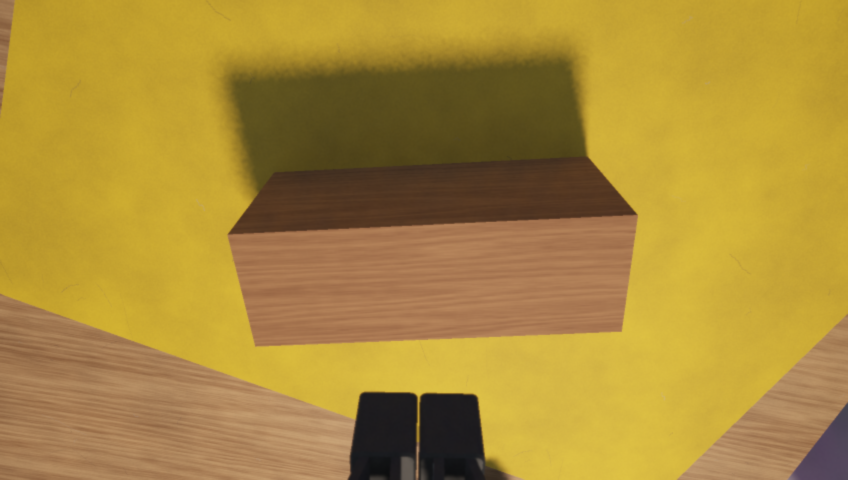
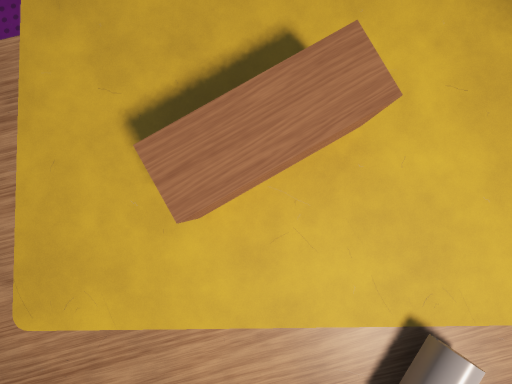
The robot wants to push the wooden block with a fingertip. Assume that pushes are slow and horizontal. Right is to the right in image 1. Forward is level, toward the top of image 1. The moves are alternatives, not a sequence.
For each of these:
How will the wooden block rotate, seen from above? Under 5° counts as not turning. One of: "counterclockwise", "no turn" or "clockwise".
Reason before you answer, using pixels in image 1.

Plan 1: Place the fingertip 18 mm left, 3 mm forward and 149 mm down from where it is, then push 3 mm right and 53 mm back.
Center of mass: (432, 245)
Path: (383, 151) to (393, 257)
Looking along the push, its line passes 19 mm right of the center of mass.
Pushing on the right turns it counterclockwise.
Answer: counterclockwise

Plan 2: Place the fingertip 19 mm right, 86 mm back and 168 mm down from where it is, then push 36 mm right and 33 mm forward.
Center of mass: (432, 245)
Path: (458, 299) to (529, 245)
Looking along the push, its line passes 39 mm right of the center of mass.
Pushing on the right turns it counterclockwise.
Answer: counterclockwise
